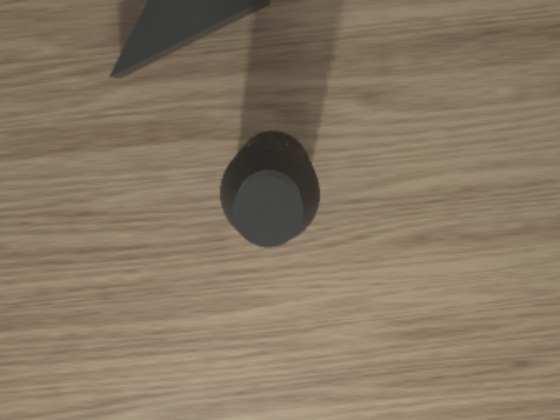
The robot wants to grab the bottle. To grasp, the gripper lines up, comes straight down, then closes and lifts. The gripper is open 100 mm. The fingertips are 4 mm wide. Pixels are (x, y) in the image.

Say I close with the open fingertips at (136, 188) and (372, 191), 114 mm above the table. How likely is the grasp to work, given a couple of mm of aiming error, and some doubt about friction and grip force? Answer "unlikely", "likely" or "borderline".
borderline
